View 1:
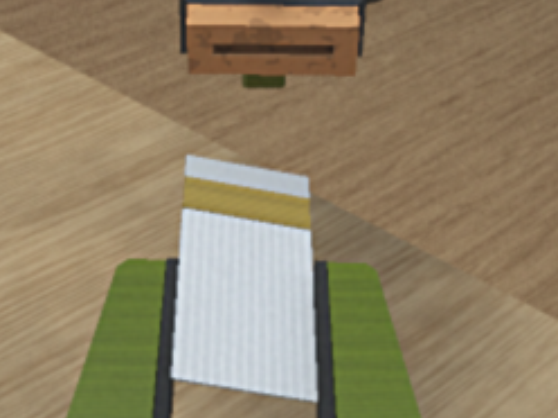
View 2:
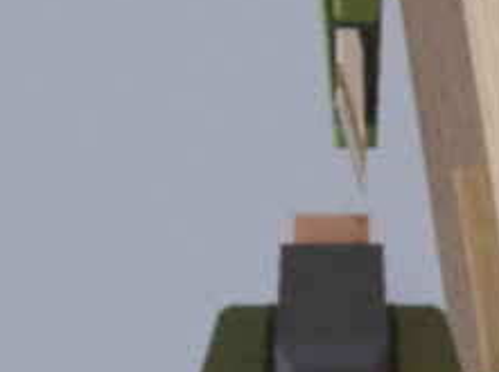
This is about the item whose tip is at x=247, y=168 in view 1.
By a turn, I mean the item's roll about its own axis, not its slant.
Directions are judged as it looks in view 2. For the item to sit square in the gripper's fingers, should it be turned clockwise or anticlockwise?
clockwise
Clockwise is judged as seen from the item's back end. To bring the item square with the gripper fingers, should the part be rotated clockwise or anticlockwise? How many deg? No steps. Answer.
13 degrees anticlockwise
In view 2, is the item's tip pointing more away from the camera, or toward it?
toward
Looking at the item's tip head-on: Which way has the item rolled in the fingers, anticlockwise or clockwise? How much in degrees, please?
13 degrees anticlockwise
